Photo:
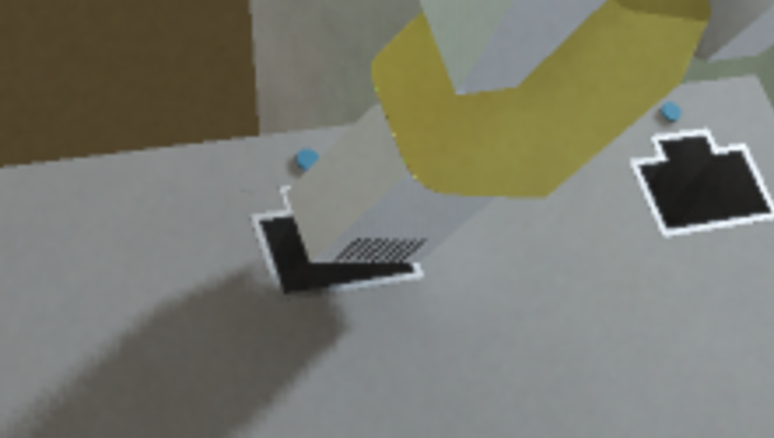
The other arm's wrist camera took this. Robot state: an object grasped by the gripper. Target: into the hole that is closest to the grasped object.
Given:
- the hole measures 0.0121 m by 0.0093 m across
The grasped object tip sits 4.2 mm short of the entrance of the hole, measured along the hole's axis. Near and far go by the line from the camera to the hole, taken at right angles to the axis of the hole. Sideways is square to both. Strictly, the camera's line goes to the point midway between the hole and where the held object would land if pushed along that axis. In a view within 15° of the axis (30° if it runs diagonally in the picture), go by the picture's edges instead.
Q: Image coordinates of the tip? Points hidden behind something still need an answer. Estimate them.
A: (351, 229)
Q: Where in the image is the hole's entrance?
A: (337, 246)
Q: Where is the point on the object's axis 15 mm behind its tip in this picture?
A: (460, 130)
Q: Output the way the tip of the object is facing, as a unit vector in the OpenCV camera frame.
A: [-0.62, 0.55, 0.57]
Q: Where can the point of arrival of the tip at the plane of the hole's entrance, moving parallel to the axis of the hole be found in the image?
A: (336, 254)
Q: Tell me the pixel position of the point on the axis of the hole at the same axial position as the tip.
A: (352, 222)
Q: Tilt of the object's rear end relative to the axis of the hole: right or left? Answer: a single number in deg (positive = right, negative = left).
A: +12
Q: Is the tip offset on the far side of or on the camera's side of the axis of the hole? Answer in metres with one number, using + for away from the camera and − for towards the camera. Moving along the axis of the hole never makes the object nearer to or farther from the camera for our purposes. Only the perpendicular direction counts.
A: -0.0007
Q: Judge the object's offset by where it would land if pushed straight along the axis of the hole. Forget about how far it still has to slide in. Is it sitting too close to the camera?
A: Yes
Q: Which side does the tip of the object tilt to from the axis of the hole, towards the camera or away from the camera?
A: towards
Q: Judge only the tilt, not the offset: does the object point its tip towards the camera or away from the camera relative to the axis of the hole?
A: towards
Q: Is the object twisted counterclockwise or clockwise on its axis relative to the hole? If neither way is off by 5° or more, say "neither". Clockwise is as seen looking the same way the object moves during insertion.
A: neither
